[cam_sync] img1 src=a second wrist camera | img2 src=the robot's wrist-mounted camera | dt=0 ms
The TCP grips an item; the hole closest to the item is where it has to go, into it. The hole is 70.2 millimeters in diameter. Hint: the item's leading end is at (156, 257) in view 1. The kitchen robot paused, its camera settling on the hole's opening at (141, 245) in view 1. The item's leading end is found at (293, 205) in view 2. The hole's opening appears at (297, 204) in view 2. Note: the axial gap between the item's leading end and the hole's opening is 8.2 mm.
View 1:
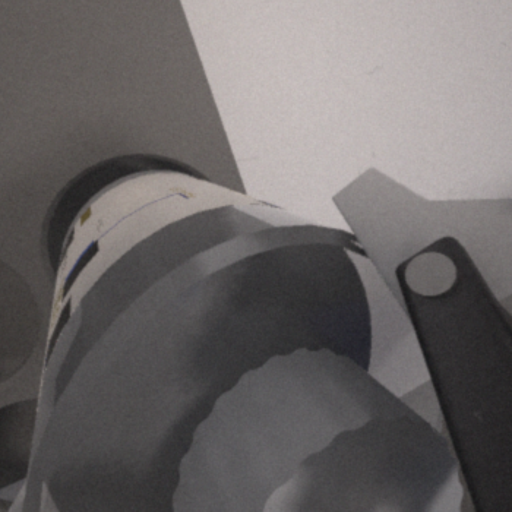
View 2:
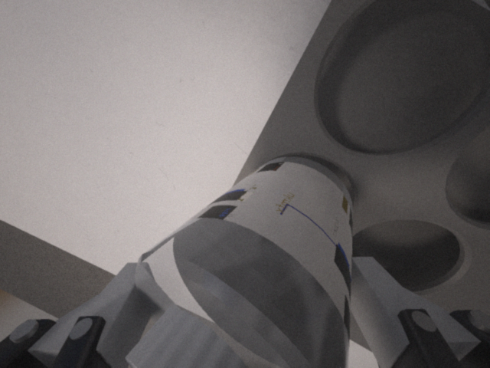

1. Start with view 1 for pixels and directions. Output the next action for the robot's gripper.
Tilt the item's rear end 10.5° left and 11.1° farther from the camera, pivoting on its leading end. Move the item 5.2 mm left. Then push it straight in.

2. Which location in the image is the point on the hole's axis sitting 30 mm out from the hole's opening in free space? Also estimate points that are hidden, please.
(141, 295)

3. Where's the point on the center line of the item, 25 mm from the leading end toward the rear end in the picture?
(174, 285)

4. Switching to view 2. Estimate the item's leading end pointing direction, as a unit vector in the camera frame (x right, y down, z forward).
[0.49, -0.39, 0.78]

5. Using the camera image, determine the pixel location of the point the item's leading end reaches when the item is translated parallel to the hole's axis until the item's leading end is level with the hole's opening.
(293, 198)

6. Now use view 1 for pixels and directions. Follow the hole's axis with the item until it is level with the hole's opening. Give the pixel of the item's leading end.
(155, 246)
